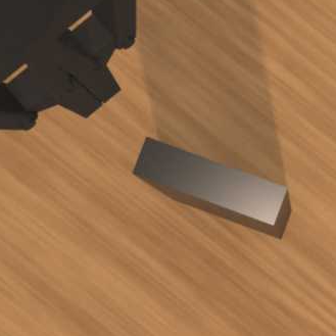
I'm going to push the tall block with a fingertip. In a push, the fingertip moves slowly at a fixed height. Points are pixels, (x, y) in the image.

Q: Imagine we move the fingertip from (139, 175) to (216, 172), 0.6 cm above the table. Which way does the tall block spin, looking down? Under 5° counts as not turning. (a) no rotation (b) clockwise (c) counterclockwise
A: b
